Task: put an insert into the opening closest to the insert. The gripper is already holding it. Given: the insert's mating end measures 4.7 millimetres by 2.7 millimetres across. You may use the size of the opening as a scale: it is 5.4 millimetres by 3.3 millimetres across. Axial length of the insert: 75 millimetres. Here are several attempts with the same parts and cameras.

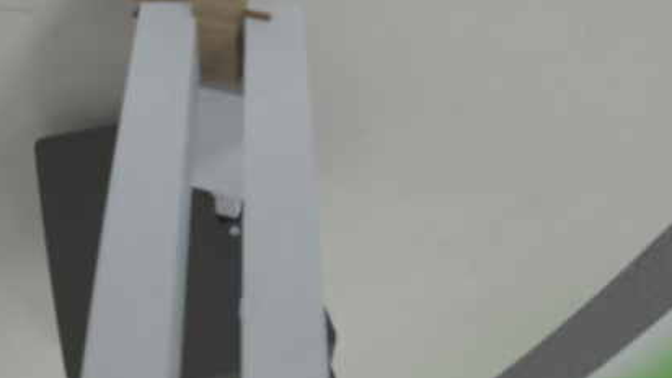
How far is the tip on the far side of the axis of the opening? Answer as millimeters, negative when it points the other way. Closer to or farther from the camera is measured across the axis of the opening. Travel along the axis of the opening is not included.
-1.1
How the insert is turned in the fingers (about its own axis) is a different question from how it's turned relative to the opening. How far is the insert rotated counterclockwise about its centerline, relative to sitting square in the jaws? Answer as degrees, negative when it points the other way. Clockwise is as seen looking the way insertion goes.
-17
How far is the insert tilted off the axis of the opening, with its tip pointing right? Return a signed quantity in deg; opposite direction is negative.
0
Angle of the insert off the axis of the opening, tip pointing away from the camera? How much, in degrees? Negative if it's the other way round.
0
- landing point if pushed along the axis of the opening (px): (229, 219)

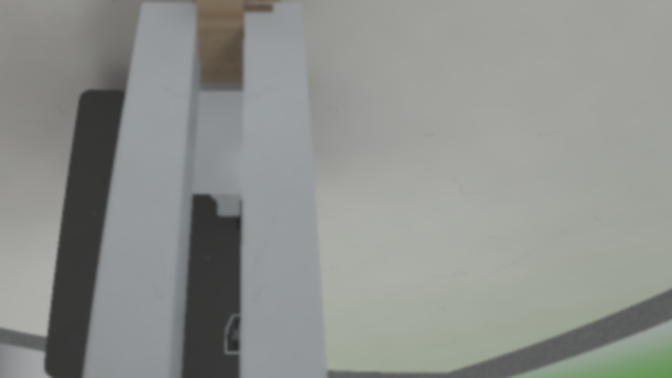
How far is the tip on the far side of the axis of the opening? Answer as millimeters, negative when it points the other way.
2.7
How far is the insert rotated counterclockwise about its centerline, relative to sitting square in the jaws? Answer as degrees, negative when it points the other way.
0
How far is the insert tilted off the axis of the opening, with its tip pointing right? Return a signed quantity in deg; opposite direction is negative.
0
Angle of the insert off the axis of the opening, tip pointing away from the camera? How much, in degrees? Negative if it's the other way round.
-11
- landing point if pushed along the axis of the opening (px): (229, 212)

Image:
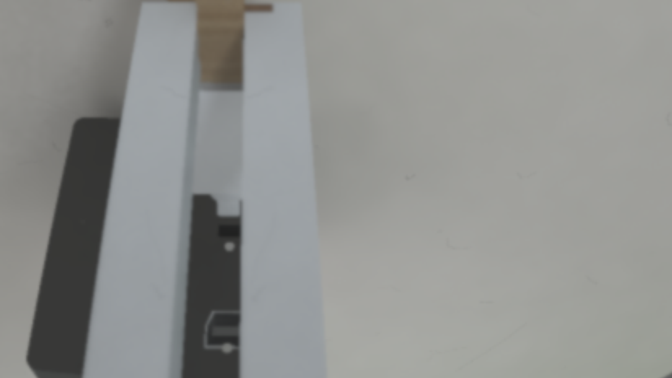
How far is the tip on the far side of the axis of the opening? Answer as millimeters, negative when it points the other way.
0.0
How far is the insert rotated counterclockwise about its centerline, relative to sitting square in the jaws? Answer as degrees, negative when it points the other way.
0
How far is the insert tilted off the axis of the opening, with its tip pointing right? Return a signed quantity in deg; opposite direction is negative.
0
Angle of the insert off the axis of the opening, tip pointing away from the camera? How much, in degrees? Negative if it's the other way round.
0
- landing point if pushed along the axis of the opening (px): (229, 230)

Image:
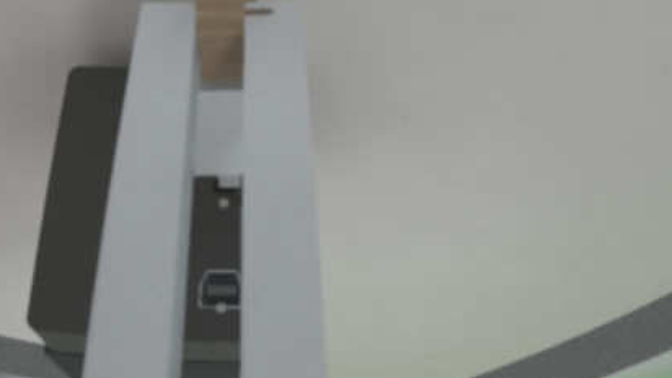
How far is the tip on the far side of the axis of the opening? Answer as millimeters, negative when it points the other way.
-0.6
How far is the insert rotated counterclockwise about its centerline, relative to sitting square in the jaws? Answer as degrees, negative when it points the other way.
2
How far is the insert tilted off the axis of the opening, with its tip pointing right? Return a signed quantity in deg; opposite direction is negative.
0
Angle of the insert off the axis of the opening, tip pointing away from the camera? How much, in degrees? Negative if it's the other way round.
0
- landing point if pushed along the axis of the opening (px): (230, 188)
